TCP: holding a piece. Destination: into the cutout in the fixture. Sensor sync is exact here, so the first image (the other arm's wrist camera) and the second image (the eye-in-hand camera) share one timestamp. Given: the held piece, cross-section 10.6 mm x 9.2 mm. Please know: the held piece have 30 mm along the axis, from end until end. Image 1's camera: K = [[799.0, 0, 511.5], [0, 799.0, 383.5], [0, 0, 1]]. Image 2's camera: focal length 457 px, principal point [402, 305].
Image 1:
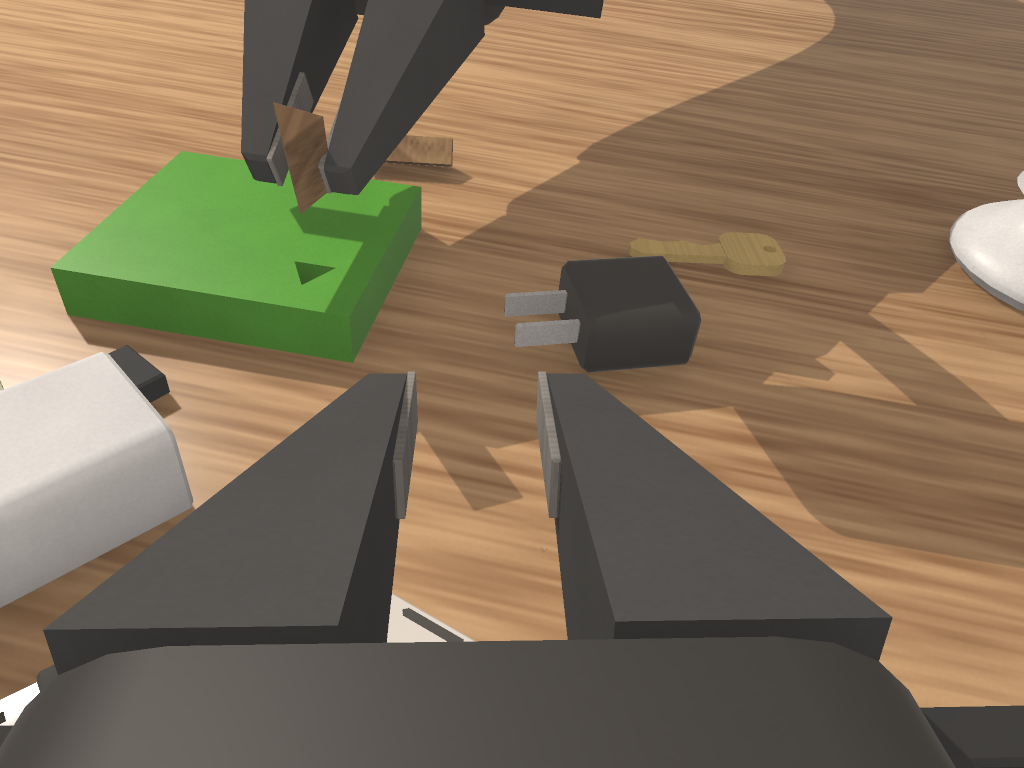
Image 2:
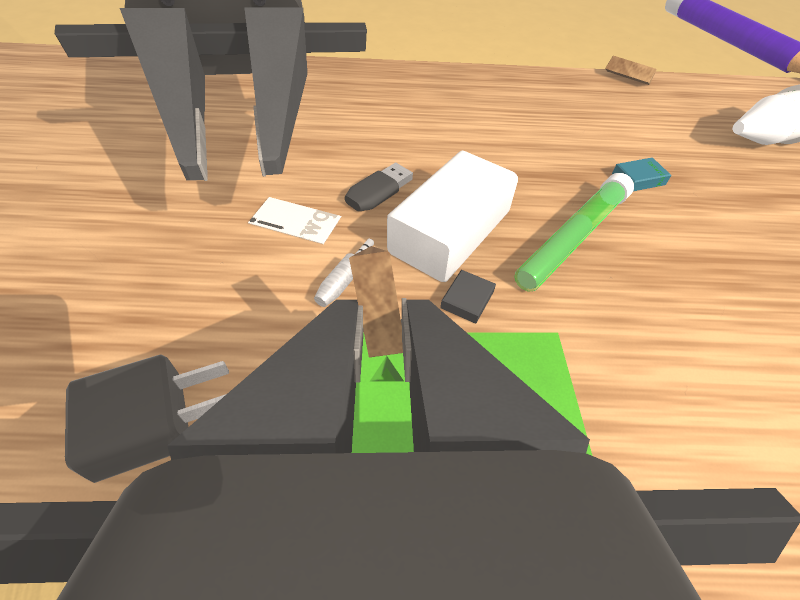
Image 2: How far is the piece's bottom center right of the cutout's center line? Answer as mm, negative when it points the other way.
+0.3
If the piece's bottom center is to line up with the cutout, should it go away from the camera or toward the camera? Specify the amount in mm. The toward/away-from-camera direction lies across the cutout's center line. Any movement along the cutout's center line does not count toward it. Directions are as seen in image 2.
away, 4.0 mm
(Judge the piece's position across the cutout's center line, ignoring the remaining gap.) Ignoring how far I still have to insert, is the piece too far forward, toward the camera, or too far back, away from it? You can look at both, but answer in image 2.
It's too far forward.
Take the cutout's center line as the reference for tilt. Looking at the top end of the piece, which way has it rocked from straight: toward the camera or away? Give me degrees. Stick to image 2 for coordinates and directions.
Away from the camera, 31°
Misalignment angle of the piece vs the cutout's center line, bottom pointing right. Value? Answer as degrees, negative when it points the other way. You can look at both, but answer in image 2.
+10
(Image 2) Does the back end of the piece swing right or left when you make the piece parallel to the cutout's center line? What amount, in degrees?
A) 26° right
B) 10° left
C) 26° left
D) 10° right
D
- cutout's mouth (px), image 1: [310, 271]
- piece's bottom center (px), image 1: [308, 193]
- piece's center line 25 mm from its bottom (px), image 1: [295, 133]
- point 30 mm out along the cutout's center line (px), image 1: [298, 160]
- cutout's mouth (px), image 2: [386, 372]
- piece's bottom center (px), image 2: [388, 350]
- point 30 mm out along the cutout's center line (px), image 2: [387, 318]
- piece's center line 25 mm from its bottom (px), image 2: [372, 267]
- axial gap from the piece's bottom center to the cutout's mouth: 19.8 mm
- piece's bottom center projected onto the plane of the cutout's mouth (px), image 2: [387, 383]
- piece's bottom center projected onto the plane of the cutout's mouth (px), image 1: [315, 262]
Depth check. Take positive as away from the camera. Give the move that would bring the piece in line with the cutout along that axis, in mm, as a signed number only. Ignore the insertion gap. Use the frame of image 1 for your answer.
-3.7
